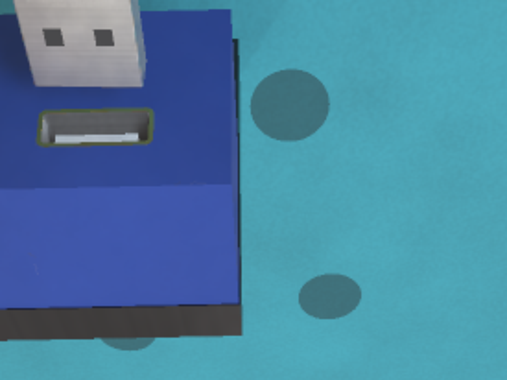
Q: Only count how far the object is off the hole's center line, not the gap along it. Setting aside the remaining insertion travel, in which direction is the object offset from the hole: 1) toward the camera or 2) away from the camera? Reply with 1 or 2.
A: 2

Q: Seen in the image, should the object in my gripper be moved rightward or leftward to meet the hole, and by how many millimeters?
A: Leftward, 0.7 mm

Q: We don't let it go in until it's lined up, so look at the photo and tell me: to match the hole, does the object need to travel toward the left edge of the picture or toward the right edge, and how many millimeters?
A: Toward the left edge, 0.7 mm

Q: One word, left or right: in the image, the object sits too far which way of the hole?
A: right

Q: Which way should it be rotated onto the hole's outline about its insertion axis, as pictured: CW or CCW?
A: CCW

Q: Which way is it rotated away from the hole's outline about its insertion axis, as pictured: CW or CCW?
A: CW
